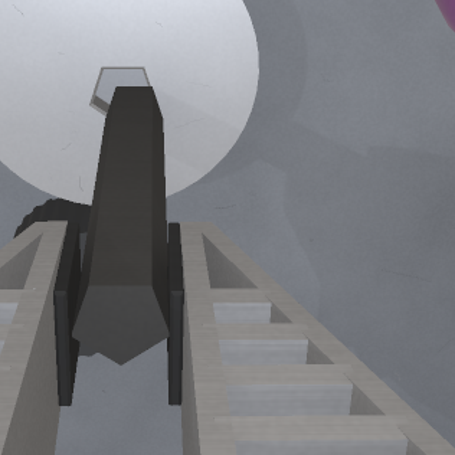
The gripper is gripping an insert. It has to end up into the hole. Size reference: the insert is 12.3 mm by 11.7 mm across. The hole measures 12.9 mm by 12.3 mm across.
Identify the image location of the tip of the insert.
(134, 109)
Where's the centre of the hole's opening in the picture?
(123, 95)
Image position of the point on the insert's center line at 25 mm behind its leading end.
(131, 157)
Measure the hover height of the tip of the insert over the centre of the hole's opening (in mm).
0.1
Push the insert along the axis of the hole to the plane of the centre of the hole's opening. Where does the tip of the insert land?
(134, 109)
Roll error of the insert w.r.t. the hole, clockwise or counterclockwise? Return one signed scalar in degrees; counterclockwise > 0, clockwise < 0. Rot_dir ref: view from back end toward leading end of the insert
0
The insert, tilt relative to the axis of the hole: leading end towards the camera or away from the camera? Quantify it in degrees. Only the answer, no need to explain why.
0°
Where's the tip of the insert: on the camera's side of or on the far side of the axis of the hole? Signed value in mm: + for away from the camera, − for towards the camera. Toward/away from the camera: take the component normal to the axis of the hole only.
3.0
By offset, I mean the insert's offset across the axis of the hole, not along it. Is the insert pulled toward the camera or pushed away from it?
pushed
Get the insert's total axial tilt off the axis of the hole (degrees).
0
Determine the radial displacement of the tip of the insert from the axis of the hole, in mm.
4.0
